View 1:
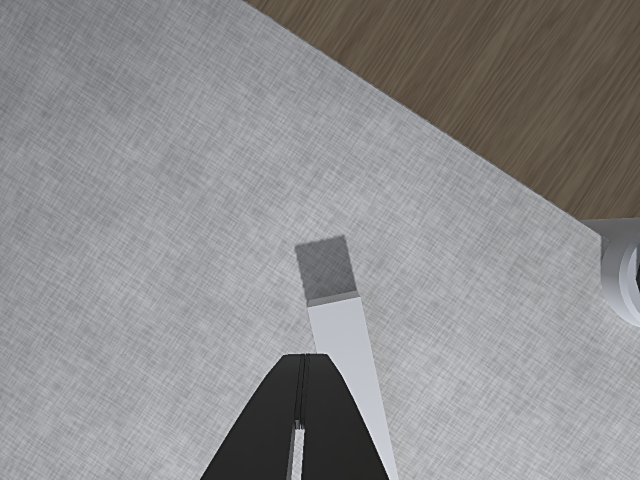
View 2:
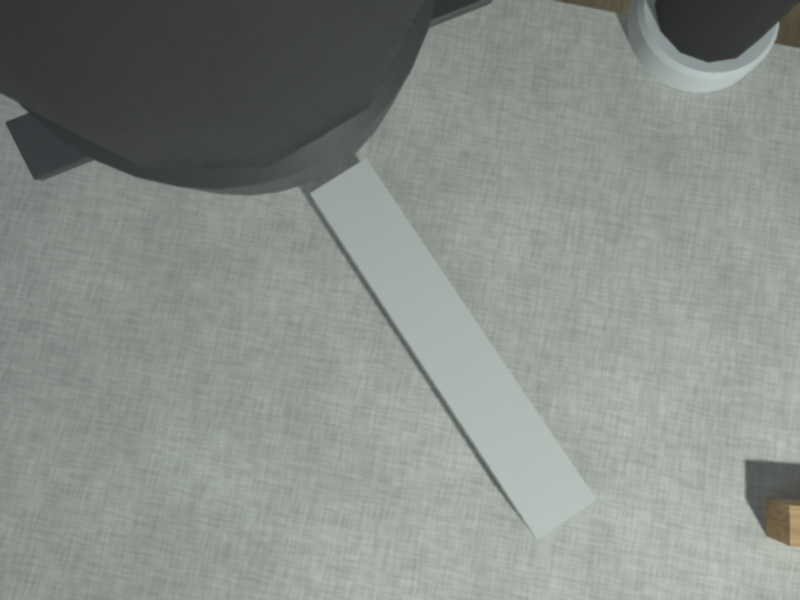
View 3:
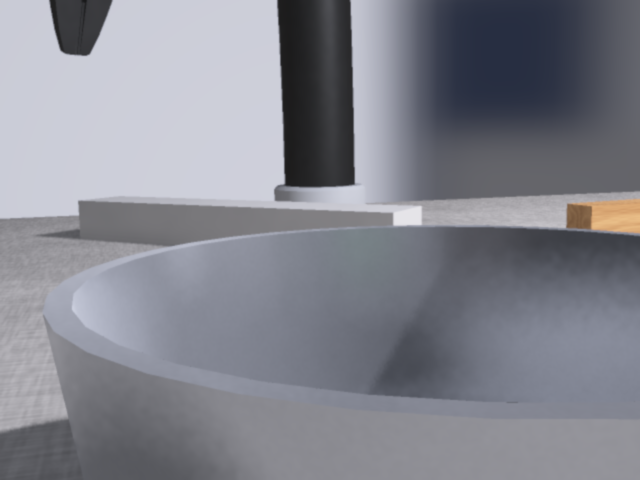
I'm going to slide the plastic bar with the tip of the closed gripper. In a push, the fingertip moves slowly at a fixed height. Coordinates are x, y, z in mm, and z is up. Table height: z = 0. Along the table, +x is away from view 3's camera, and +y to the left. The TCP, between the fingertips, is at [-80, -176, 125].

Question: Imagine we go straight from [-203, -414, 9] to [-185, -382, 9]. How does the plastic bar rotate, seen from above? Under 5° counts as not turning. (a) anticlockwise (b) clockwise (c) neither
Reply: c
